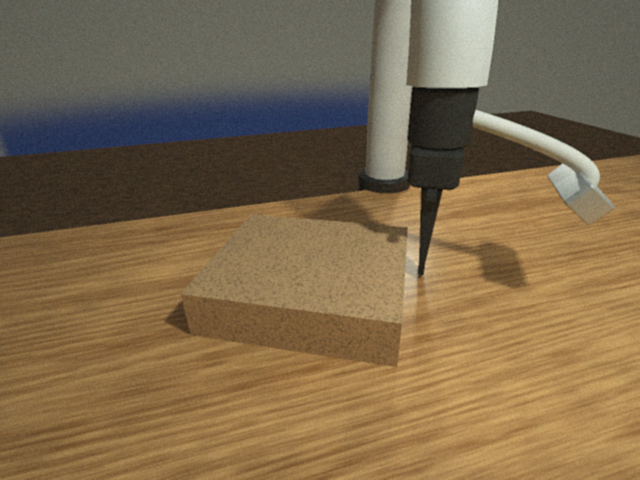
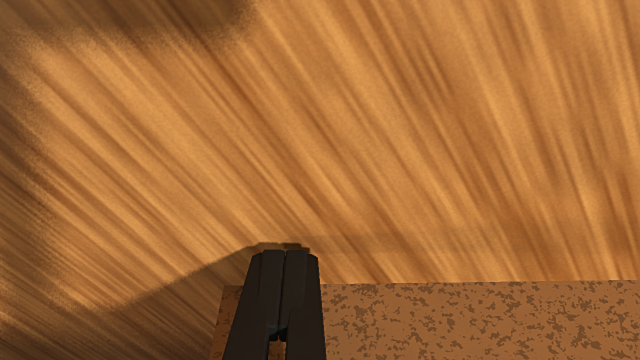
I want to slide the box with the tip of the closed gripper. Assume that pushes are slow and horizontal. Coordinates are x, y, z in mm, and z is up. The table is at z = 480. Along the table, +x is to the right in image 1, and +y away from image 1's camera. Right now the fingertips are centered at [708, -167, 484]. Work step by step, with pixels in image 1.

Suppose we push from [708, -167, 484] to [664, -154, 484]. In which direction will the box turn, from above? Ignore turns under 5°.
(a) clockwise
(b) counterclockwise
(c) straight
Center of mass: [309, 276]
Path: [420, 271] to [379, 266]
Looking along the push, its line passes 64 mm right of the center of mass.
Pushing on the right turns it counterclockwise.
Answer: b
